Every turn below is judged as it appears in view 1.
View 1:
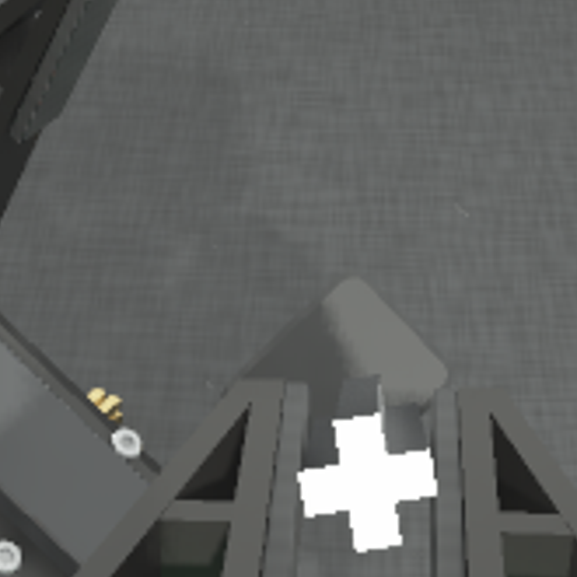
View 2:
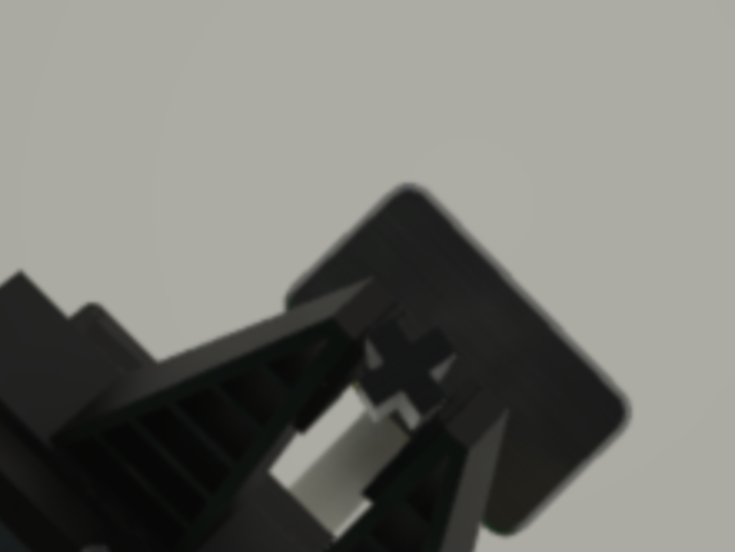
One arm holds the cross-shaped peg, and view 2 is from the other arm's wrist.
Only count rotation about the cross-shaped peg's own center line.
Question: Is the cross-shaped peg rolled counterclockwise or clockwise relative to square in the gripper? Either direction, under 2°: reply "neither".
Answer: counterclockwise
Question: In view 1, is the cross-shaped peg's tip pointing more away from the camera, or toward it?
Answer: away
